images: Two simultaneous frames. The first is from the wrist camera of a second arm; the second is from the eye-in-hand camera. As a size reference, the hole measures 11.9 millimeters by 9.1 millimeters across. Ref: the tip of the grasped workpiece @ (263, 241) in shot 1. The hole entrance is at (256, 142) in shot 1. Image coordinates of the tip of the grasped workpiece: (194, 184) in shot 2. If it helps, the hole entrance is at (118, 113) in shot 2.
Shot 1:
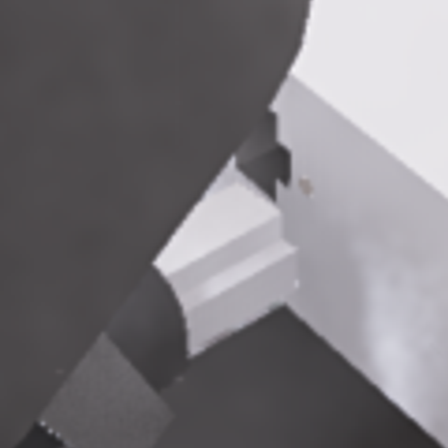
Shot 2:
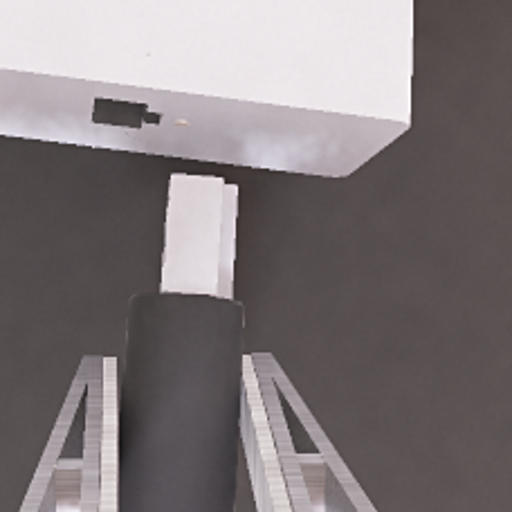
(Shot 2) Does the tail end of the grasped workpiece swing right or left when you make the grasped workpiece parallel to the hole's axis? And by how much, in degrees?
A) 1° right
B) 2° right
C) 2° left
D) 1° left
C

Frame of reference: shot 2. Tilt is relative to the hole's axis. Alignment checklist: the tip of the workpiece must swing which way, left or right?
right

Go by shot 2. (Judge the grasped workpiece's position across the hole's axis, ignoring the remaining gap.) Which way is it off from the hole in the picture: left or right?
Right

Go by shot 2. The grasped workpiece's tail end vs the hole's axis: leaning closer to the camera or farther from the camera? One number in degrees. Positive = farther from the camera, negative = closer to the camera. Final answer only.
0

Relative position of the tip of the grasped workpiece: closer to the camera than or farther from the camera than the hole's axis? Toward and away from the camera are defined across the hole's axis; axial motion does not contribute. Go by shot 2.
farther

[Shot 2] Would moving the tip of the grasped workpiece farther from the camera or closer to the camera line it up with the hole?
closer
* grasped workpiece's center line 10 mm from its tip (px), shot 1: (185, 284)
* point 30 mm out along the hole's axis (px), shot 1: (18, 259)
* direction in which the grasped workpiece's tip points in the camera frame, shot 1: [0.80, -0.36, 0.49]
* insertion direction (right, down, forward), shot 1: [0.81, -0.34, 0.47]
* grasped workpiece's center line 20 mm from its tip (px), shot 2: (184, 340)
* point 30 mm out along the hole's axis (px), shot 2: (90, 346)
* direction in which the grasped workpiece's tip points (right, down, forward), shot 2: [0.08, -0.95, 0.30]
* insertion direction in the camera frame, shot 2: [0.11, -0.95, 0.30]
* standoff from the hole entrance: 7.9 mm
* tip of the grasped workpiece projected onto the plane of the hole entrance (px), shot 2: (199, 127)
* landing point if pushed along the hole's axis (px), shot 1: (323, 210)
